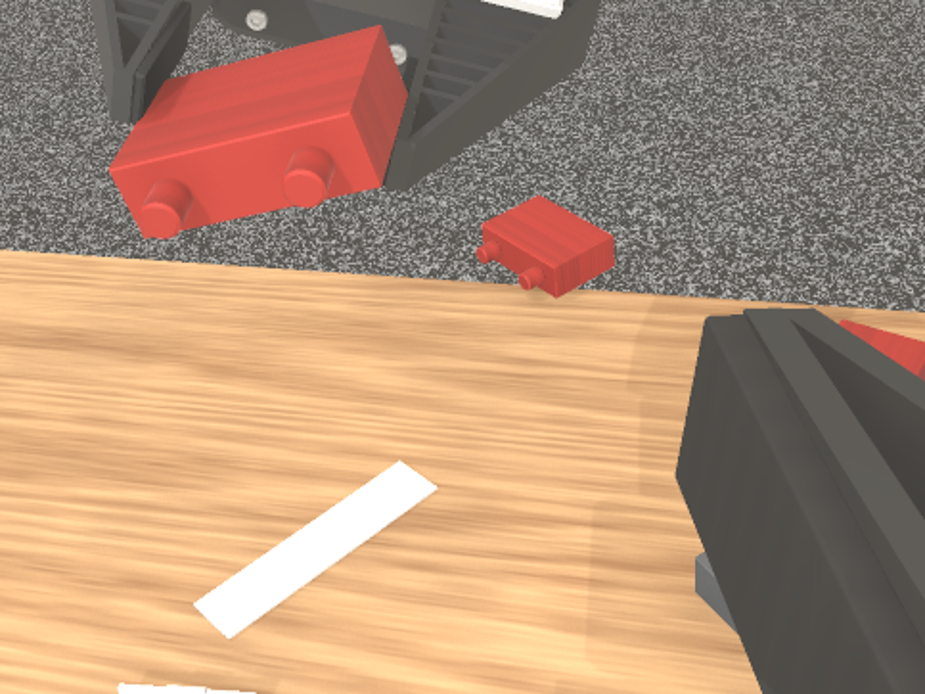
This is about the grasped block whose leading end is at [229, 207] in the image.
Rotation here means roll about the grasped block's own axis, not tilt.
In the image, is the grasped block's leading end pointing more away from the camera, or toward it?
Toward
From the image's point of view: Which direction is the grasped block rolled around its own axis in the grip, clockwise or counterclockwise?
Counterclockwise
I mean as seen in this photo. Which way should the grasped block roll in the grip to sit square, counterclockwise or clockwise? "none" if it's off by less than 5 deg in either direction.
Clockwise
